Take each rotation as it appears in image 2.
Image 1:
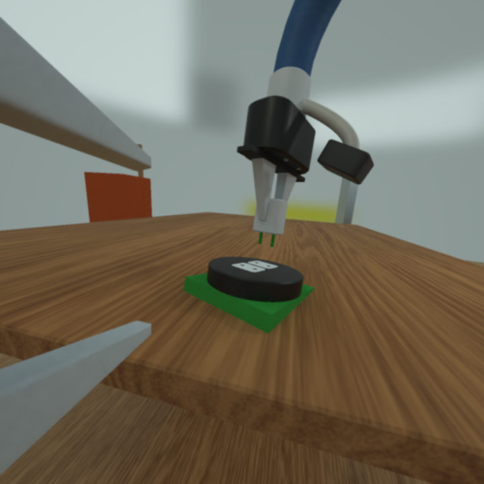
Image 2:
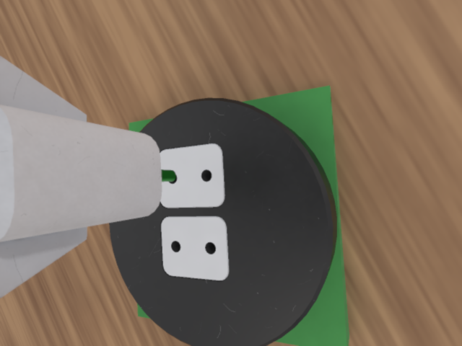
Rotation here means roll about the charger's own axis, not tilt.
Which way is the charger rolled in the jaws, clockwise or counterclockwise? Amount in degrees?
Counterclockwise, 4°
